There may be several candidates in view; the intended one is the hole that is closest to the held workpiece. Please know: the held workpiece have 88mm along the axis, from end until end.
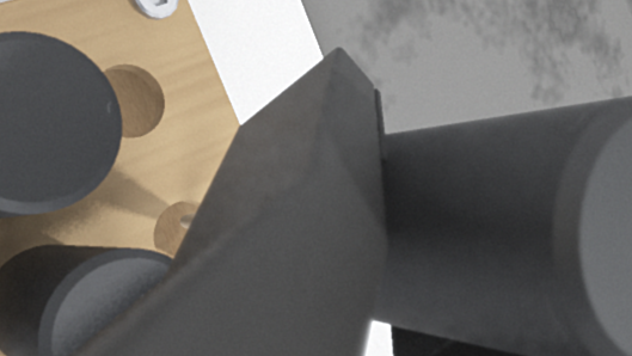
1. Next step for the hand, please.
Move the held workpiece 2 mm down in the image and 1 mm farther from the camera. Then slide it straight in.
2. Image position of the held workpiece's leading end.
(186, 221)
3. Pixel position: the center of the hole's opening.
(188, 236)
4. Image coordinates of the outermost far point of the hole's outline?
(222, 235)
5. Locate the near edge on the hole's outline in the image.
(153, 237)
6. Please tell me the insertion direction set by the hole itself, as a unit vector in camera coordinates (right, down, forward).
[-0.54, 0.05, 0.84]
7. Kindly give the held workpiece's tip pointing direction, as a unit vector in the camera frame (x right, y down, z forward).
[-0.52, 0.02, 0.85]
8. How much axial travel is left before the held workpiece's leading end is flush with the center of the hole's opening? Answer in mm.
1 mm
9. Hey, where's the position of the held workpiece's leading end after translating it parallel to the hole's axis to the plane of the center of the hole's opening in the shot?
(183, 221)
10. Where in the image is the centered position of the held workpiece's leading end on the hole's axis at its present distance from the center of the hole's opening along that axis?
(191, 236)
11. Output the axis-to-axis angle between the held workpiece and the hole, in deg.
2.1 deg
